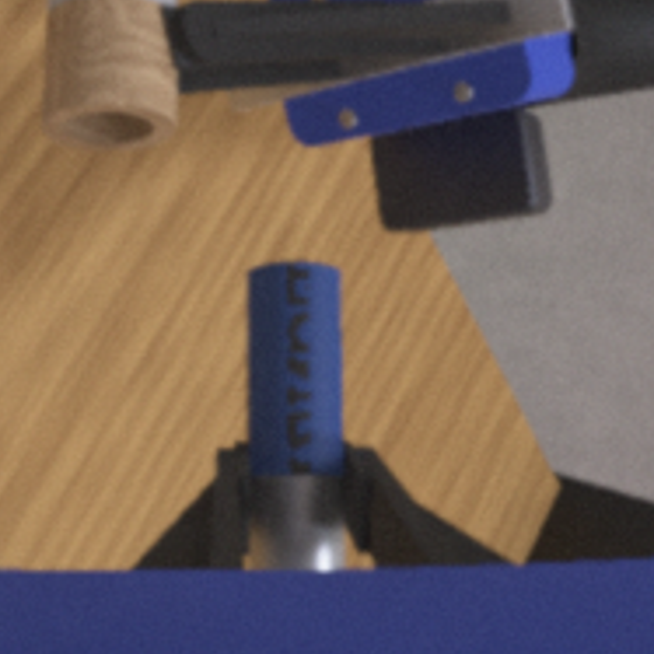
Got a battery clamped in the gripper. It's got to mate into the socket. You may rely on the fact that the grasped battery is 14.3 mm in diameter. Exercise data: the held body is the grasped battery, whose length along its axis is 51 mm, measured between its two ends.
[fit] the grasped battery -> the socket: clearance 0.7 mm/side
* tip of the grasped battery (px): [293, 271]
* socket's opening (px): [108, 128]
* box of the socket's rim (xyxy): [62, 111, 155, 144]
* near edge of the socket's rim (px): [104, 111]
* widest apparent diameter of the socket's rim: 93 px
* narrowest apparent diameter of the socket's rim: 33 px
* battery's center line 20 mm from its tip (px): [294, 402]
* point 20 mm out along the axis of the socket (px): [107, 243]
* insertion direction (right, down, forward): [-0.03, -0.99, 0.12]
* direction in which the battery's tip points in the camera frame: [-0.01, -0.99, 0.13]
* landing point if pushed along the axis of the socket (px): [288, 98]
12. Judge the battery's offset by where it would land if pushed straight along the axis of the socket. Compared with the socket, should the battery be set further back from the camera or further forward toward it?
Further back
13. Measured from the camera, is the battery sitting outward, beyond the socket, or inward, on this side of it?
Inward
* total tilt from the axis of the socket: 1°
